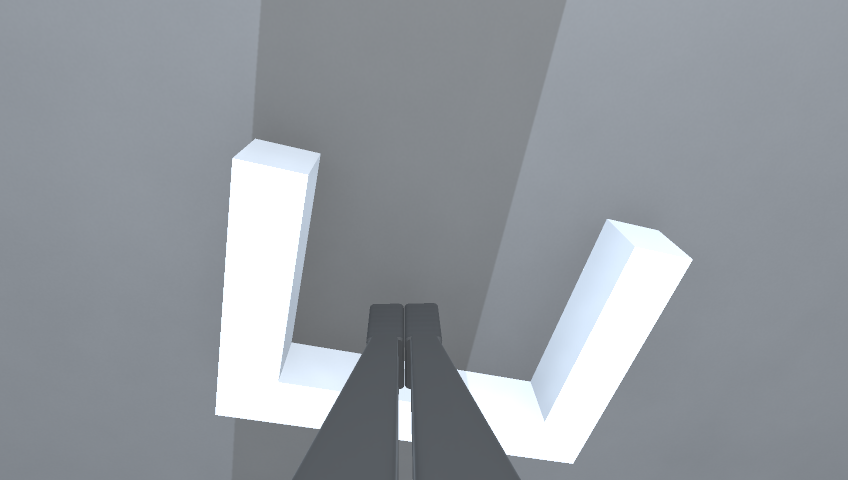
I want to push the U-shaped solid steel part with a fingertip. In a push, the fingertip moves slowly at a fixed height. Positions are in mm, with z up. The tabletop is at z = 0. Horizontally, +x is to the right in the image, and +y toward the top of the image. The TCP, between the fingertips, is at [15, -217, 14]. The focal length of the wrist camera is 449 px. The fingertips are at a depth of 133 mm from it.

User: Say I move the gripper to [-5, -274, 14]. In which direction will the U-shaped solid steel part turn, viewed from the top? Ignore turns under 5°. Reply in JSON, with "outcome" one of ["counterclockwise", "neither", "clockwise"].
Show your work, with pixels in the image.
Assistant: The push goes from [404, 327] to [348, 459].
In the image, it goes mostly down.
The center of mass is at [426, 351]. Projected to the push's height, it's at [427, 362].
The push's line passes left of the center of mass.
Pushing down, left of the center of mass, turns it counterclockwise.
Answer: {"outcome": "counterclockwise"}
